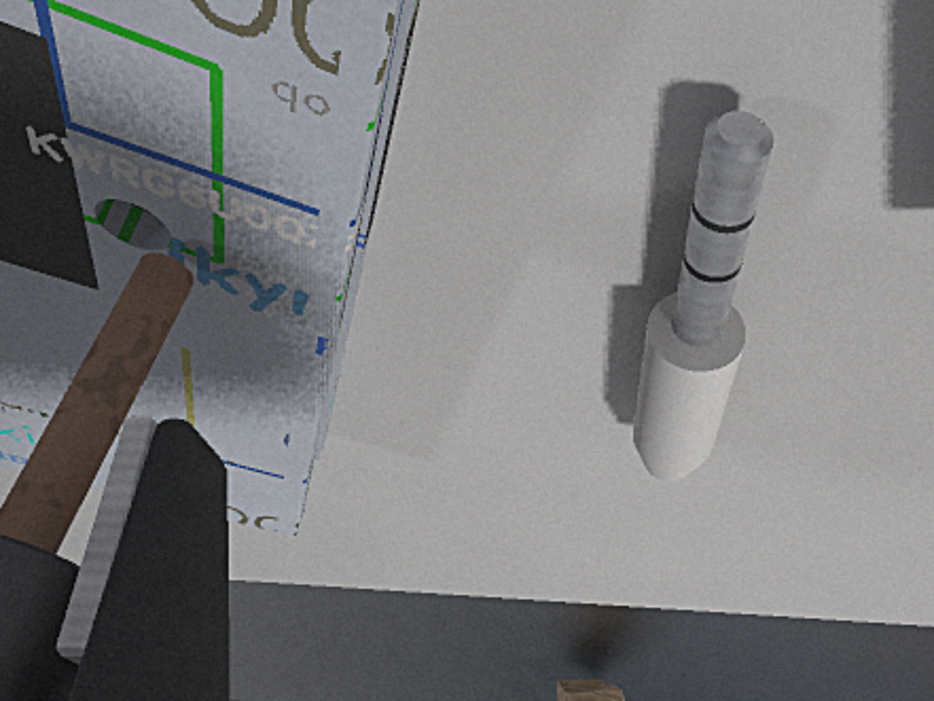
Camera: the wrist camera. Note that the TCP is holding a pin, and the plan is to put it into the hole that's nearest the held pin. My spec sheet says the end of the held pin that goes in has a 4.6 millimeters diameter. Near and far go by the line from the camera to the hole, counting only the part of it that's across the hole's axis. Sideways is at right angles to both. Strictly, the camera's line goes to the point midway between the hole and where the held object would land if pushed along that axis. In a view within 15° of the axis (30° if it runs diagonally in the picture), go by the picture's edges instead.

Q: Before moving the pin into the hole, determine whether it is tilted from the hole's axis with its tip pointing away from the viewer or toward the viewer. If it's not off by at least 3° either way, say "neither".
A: away
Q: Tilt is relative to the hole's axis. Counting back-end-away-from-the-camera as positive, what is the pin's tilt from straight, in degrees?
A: -4 degrees
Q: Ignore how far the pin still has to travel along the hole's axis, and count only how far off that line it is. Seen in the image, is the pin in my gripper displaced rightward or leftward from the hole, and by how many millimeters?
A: Rightward, 3.8 mm
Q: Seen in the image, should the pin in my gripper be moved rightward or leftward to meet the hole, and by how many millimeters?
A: Leftward, 3.8 mm
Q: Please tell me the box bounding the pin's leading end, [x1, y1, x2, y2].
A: [140, 252, 193, 290]
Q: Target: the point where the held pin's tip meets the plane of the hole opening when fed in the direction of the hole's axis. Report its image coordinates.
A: (177, 248)
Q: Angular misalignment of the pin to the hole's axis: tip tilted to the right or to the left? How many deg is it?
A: 3° right
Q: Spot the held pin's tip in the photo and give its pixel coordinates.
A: (167, 271)
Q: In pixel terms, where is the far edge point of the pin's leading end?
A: (161, 284)
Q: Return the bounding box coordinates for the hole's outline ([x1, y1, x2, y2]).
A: [94, 199, 171, 250]
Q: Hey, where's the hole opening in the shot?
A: (133, 225)
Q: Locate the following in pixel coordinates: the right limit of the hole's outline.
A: (170, 243)
